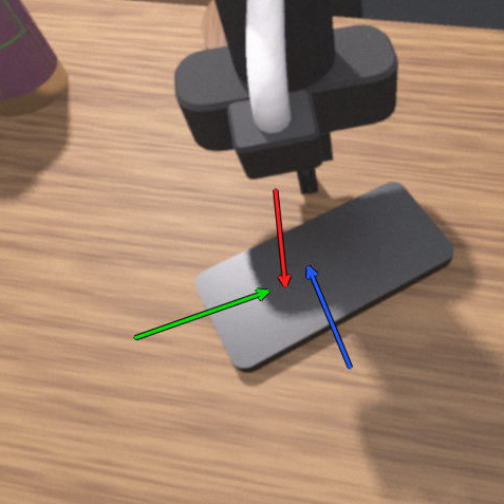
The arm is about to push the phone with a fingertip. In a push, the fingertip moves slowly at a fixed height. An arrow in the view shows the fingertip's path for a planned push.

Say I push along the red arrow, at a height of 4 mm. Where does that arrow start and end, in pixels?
From (275, 190) to (285, 285)

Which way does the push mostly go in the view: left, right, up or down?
down

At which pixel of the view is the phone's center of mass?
(326, 268)

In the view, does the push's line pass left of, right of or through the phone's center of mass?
Left of it

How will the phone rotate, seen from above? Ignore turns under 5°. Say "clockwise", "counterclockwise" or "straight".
counterclockwise
